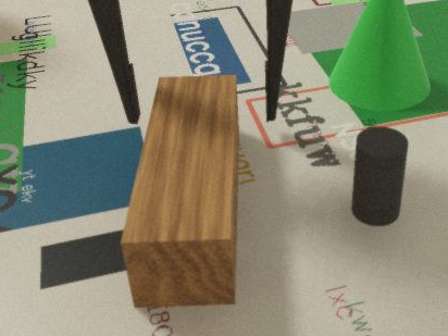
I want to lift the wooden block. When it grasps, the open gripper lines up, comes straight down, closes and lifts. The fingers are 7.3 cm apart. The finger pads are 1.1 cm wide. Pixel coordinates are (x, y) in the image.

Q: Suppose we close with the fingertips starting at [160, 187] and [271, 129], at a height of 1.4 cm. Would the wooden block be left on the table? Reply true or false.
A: true
